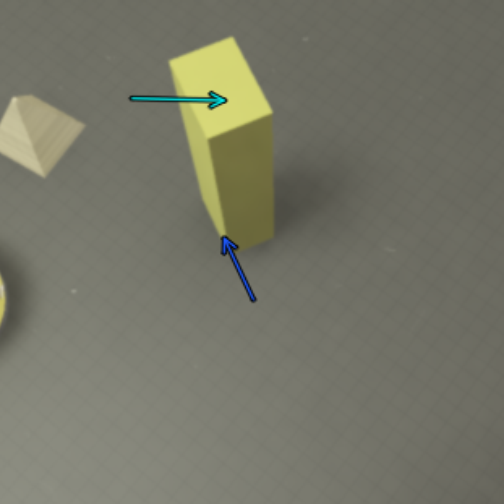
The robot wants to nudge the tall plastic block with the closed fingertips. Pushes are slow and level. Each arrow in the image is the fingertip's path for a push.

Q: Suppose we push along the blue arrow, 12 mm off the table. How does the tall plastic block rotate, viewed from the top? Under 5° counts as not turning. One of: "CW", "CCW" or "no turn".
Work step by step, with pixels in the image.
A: The push goes from (253, 299) to (224, 238).
In the image, it goes mostly up.
The center of mass is at (230, 164). Projected to the push's height, it's at (236, 207).
The push's line passes left of the center of mass.
Pushing up, left of the center of mass, turns it clockwise.
Answer: CW
